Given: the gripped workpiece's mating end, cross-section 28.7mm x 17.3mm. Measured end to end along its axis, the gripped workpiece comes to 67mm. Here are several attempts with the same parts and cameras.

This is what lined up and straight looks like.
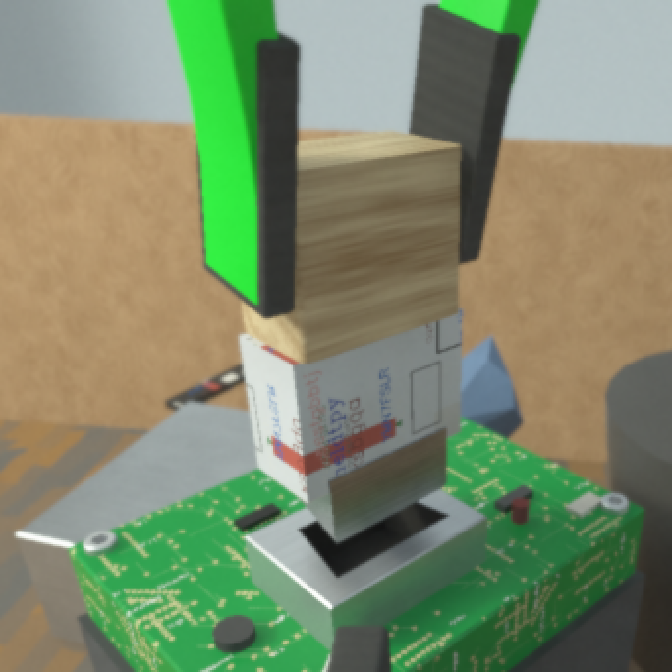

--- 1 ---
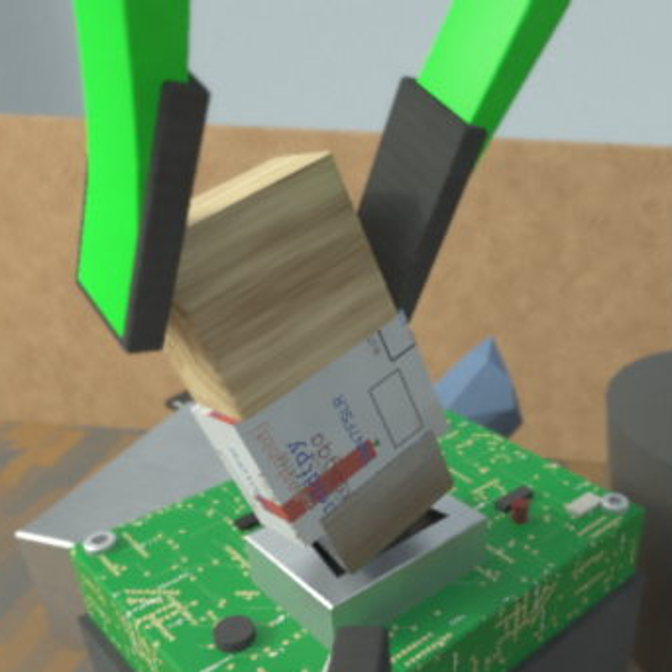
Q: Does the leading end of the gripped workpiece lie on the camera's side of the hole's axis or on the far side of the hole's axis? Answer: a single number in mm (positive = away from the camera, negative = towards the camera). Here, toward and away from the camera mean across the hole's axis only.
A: -4.2
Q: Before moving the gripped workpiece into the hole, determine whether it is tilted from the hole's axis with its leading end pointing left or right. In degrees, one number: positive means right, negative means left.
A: +19.5
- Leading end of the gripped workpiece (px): (380, 518)
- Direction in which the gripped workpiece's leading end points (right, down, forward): [0.30, 0.78, 0.54]

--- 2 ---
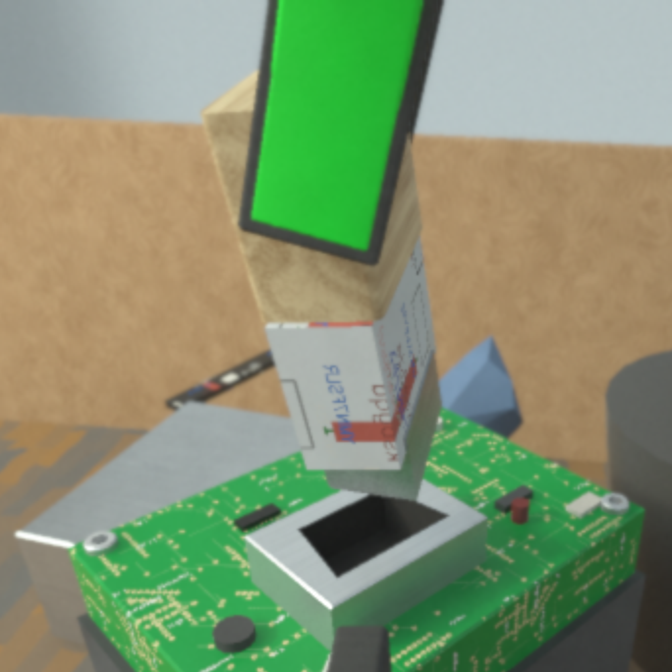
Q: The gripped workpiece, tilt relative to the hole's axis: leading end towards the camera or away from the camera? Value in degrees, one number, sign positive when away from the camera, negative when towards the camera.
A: +6.0
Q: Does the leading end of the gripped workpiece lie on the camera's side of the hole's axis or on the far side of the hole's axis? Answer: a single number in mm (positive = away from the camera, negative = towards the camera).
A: -3.7
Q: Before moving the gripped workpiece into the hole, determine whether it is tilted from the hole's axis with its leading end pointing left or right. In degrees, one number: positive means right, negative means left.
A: +7.5
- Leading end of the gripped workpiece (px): (387, 453)
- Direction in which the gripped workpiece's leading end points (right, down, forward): [0.08, 0.77, 0.63]

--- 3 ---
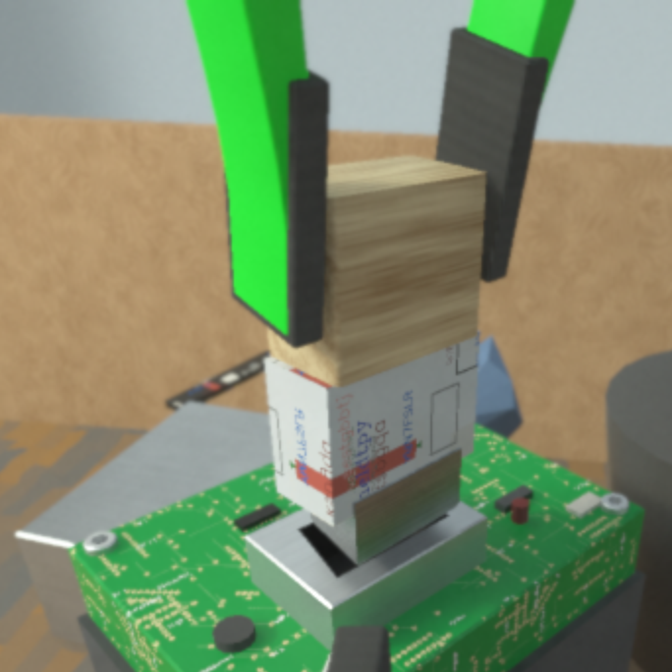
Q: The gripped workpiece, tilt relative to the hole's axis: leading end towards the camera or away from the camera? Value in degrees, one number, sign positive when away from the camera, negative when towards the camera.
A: -1.1
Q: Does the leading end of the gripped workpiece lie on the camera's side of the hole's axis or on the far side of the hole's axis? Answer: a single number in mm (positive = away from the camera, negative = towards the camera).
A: -3.1
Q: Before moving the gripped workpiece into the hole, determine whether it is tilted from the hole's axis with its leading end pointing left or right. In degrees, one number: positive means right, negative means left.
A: -1.8
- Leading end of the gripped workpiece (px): (381, 518)
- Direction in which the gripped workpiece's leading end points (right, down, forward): [-0.06, 0.86, 0.51]

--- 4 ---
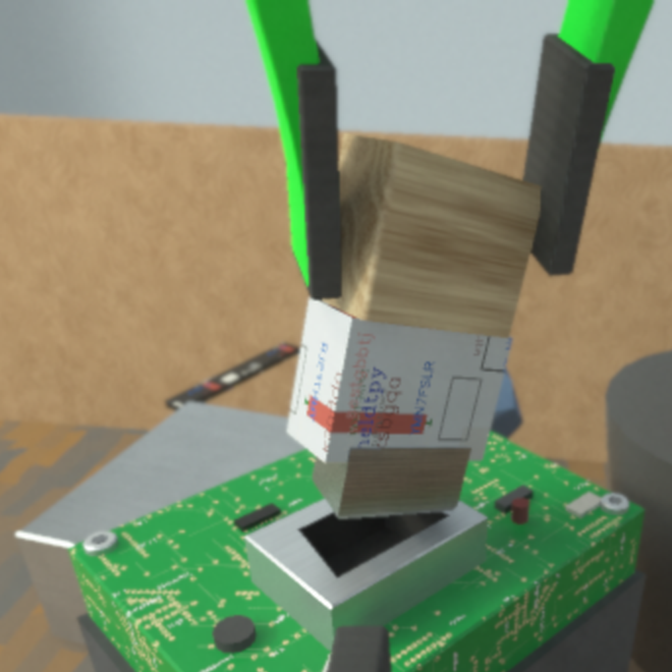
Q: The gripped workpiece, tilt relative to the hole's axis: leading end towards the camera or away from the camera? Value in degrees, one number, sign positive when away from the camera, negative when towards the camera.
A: -12.4
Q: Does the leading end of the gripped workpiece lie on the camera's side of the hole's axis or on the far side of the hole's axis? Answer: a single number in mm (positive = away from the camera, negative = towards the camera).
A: +1.3
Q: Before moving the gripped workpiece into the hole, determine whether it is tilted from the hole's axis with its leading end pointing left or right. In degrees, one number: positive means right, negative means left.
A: -13.9
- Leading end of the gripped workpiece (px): (378, 497)
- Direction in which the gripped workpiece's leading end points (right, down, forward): [-0.23, 0.93, 0.29]

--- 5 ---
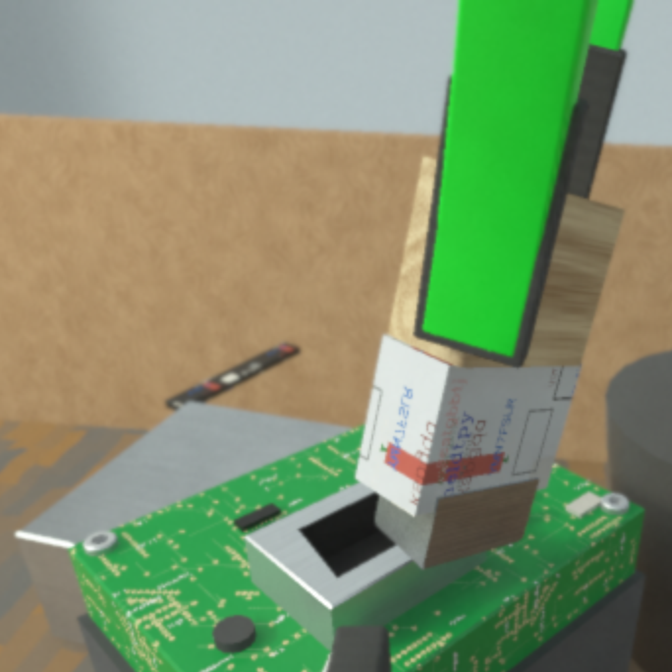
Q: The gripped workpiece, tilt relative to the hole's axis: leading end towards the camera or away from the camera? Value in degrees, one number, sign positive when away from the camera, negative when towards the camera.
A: -10.7
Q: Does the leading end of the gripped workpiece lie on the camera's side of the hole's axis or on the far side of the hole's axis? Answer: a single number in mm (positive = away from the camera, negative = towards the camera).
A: -10.5
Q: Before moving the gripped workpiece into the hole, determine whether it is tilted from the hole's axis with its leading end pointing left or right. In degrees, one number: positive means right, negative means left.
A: -13.0
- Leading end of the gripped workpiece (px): (444, 535)
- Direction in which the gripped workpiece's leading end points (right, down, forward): [-0.23, 0.91, 0.33]

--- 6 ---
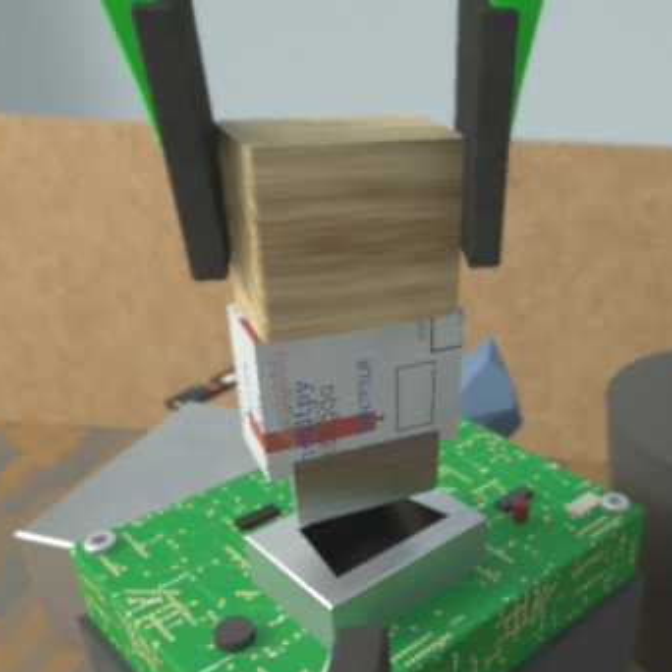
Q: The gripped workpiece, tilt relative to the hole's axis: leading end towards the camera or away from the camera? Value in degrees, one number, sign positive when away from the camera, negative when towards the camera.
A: +2.1
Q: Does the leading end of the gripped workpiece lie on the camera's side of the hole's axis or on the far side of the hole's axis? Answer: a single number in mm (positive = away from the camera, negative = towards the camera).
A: -0.4
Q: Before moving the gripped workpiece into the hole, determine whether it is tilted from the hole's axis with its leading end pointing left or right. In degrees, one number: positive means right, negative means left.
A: -1.7
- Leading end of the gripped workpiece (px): (354, 484)
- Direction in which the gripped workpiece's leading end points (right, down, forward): [-0.07, 0.83, 0.56]

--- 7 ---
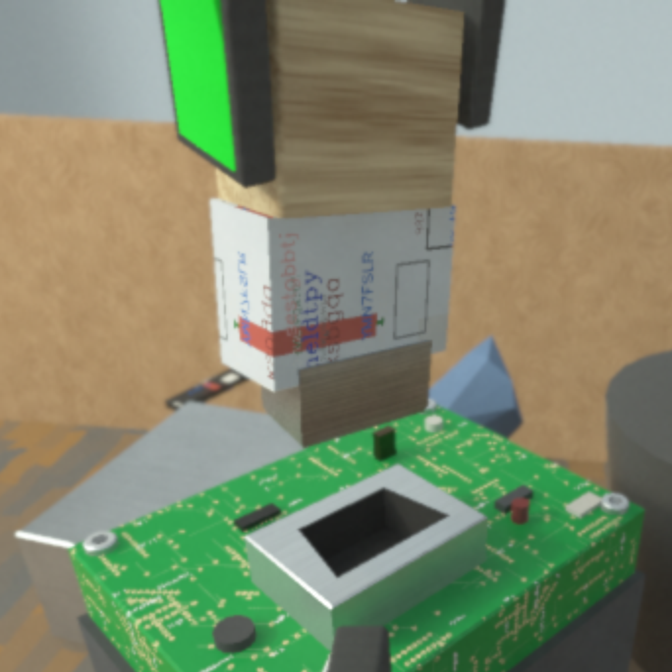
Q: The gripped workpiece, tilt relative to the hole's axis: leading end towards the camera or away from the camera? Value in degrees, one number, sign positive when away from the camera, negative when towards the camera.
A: -4.3
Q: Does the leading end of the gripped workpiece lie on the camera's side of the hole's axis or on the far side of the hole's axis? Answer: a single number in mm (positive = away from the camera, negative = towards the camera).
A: -2.5
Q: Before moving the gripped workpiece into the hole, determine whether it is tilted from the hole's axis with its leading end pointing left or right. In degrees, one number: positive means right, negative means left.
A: -4.1
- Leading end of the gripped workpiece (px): (340, 413)
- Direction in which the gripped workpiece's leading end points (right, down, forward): [-0.09, 0.89, 0.45]
